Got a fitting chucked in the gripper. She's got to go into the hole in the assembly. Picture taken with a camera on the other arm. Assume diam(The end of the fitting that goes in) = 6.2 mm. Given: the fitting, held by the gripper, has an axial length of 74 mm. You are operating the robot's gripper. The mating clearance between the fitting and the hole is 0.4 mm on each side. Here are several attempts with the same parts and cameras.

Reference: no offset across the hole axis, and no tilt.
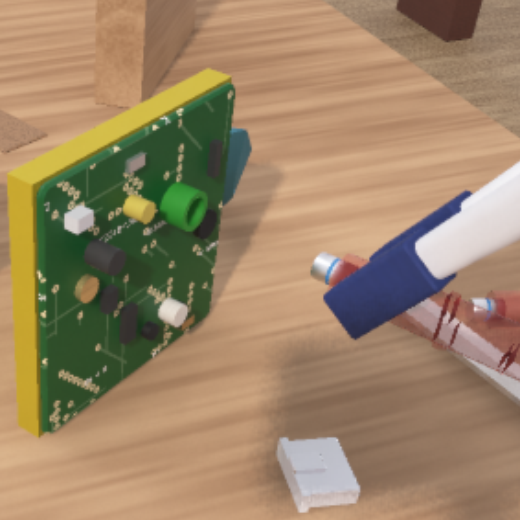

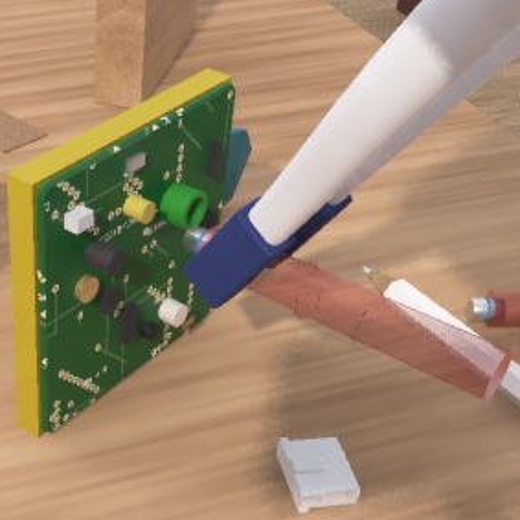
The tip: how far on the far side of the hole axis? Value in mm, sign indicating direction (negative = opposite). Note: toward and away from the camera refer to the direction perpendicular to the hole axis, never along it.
-10.1
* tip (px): (189, 237)

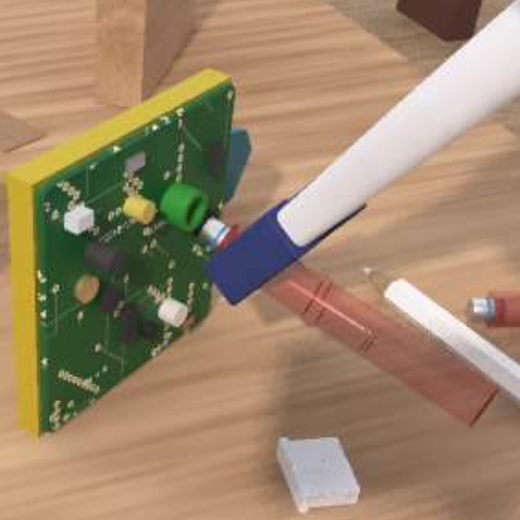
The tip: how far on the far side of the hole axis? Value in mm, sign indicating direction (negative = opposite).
-2.9
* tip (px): (205, 228)
